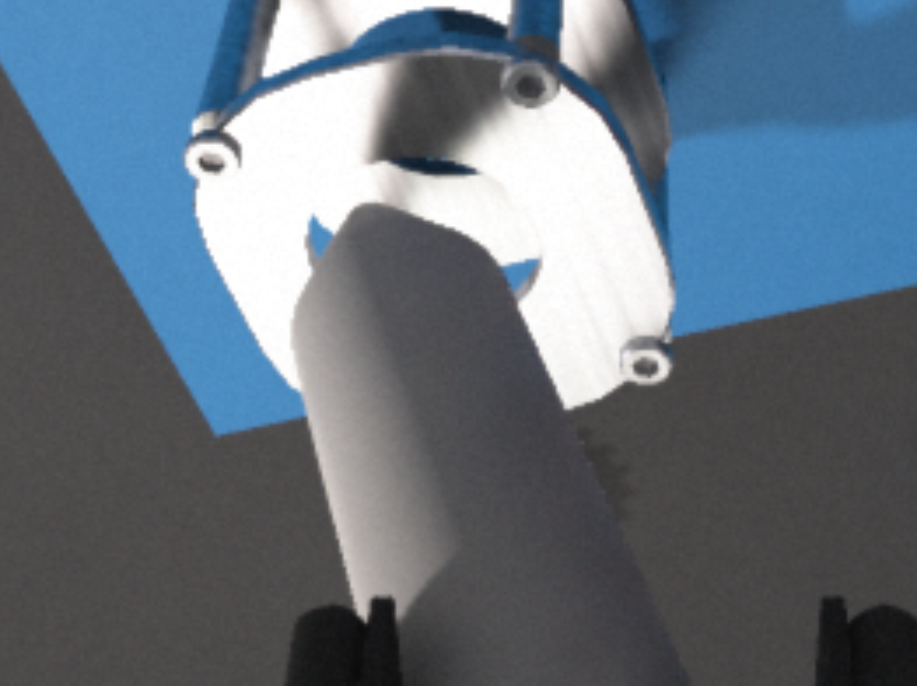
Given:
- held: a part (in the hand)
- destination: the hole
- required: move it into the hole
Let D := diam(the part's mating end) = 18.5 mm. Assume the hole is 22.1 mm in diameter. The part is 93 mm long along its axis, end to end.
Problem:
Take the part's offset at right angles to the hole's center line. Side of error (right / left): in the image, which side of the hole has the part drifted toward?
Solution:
Left
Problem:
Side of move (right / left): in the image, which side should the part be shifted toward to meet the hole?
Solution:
Right
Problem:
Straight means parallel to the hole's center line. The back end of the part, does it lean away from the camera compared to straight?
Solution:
No
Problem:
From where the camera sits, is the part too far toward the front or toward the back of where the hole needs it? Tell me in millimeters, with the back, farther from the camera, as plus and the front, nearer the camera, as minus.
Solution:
-4 mm
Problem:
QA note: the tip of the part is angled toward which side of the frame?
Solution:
Left
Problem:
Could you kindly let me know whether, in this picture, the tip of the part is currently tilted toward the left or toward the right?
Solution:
The tip is tilted toward the left.
